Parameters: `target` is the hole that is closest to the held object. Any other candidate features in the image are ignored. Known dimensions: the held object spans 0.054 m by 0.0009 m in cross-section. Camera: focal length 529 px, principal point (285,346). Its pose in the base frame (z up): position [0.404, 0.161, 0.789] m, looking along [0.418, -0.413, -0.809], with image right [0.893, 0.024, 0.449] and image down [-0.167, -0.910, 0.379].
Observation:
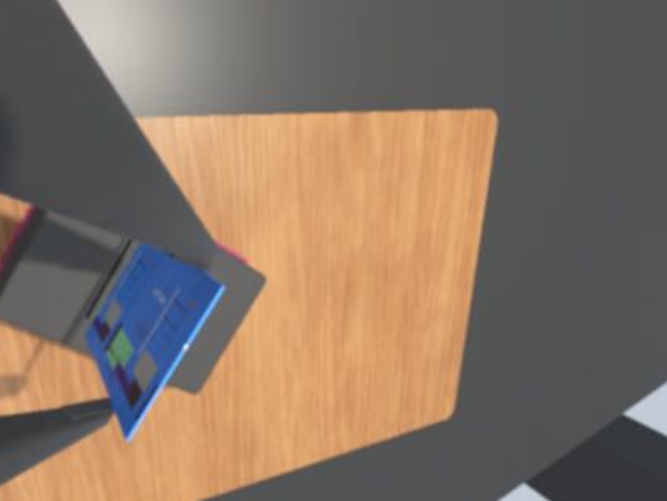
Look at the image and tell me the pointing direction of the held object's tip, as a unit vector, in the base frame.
[0.00, 0.00, -1.00]
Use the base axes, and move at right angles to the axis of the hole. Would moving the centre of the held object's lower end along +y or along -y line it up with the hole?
-y
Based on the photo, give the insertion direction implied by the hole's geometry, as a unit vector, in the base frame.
[0.00, 0.00, -1.00]
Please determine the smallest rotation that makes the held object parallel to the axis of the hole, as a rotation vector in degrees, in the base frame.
[0, 0, 0]
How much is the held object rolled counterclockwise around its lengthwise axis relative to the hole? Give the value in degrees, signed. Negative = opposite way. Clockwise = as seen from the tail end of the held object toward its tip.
-1
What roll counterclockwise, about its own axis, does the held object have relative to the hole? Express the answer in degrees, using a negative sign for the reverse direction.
-1
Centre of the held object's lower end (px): (117,282)
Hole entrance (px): (114,268)
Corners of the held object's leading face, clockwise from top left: (148,229), (150,230), (88,333), (86,332)
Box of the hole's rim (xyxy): [85, 218, 144, 317]
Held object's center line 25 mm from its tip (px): (130,300)
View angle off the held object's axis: 19°
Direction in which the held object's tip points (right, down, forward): [-0.45, -0.38, 0.81]
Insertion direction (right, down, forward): [-0.45, -0.38, 0.81]
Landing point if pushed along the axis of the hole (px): (106,265)
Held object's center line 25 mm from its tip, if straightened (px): (130,300)
